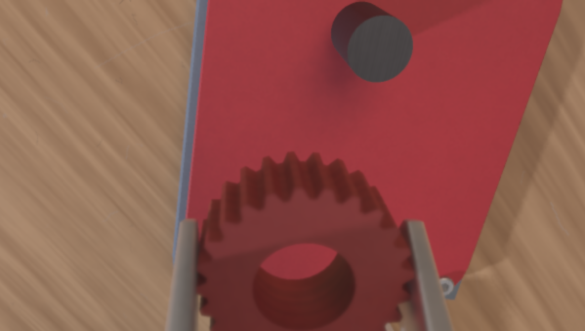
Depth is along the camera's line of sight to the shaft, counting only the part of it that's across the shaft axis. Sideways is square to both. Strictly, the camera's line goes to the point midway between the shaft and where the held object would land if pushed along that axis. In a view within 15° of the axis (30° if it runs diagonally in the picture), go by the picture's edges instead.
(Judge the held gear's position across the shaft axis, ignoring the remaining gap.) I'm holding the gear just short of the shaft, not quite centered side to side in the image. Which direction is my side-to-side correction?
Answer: Rightward.
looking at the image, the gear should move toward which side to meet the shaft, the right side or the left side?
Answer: the right side
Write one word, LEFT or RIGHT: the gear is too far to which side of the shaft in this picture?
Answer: LEFT
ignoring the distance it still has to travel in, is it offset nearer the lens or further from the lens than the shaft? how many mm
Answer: further from the lens, 8 mm
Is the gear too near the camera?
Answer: No
